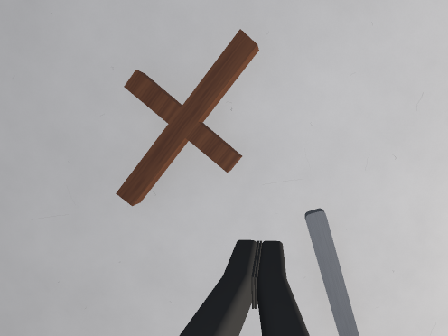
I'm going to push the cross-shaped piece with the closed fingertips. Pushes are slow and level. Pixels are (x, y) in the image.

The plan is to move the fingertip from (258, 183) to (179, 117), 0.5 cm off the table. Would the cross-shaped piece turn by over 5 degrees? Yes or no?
No
